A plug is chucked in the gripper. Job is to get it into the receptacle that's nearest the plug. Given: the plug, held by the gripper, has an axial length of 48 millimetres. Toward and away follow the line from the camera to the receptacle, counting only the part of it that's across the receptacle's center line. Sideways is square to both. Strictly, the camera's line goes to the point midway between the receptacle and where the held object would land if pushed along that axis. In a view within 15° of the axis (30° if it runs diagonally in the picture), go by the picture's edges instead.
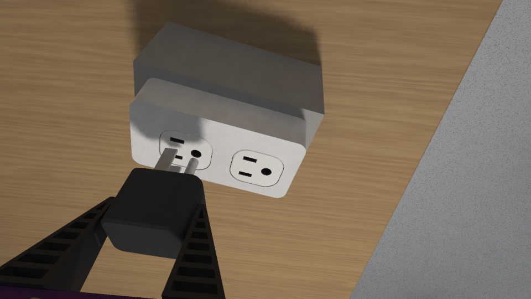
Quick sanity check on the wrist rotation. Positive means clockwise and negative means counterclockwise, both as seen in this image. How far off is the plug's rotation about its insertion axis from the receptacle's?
-13°
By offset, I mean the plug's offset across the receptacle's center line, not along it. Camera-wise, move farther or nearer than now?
Farther
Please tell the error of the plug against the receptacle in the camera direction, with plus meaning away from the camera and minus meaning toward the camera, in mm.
-5.2 mm
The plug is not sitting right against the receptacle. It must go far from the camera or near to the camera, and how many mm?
Far from the camera, by 5.2 mm.
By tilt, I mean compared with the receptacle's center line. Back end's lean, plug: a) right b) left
b
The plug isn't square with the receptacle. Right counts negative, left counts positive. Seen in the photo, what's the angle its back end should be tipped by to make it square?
-2°
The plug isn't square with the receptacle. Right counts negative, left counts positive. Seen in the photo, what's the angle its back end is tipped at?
2°
